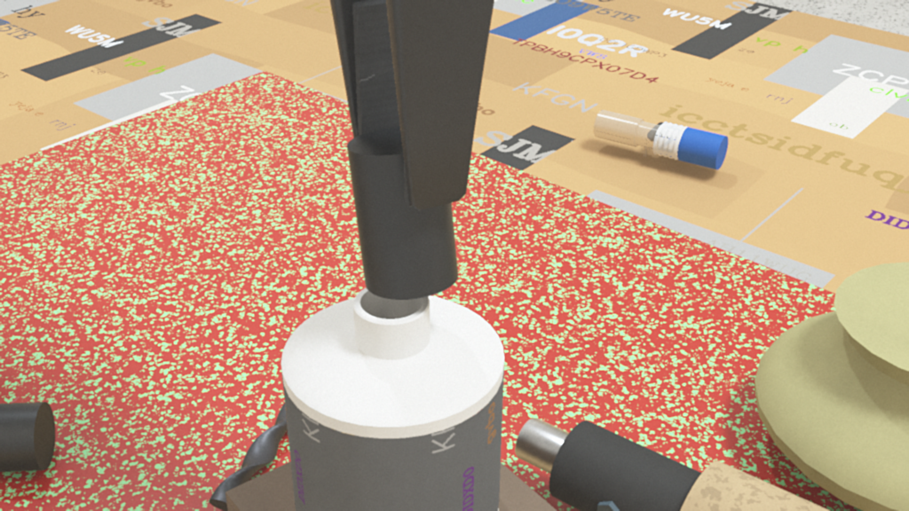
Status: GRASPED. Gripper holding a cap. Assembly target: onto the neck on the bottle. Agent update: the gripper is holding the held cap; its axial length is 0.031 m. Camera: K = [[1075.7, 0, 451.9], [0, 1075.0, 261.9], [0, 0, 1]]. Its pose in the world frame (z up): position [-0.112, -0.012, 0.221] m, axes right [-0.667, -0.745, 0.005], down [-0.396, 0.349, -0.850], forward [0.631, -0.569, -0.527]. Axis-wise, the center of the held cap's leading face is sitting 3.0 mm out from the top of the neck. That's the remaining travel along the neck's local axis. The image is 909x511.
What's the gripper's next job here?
Swing the cap's top 5° right and 9° to the near side, pivoting on its lower end. Shift the cap 4.4 mm left and 3.3 mm to the near side. Then push it straight on.

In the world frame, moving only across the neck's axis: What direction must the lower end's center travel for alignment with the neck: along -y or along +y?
+y

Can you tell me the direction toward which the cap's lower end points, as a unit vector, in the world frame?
[-0.18, 0.03, -0.98]

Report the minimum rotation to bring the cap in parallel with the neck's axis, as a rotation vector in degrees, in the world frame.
[-2, -10, 0]
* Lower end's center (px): (412, 280)
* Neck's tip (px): (391, 301)
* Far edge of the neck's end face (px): (391, 280)
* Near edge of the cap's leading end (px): (412, 299)
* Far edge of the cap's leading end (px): (411, 262)
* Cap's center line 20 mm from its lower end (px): (401, 191)
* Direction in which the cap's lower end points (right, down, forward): [0.09, 0.92, 0.39]
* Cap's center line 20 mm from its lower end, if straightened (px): (410, 197)
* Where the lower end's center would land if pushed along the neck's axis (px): (412, 292)
